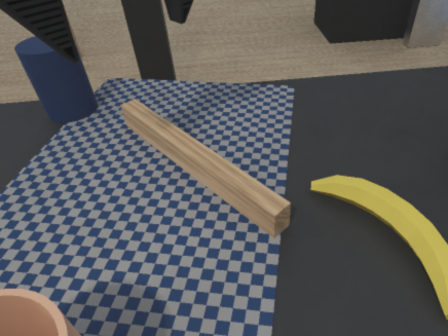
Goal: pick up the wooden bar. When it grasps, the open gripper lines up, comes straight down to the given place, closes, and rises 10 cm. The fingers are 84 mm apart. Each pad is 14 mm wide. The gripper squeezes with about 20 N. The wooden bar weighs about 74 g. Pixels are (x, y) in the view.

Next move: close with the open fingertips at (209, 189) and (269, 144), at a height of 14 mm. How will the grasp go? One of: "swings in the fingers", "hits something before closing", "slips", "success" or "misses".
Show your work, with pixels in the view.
Way in: clear.
The fingers overlap it by 14 mm from their tips.
Width at the pads: 19 mm
Once gripped, the pads press on it head-on.
Weight: about 74 g
Center of mass: (192, 156), 46 mm horizontally from the middle of where it's gripped
The pads can hold that.
Answer: success
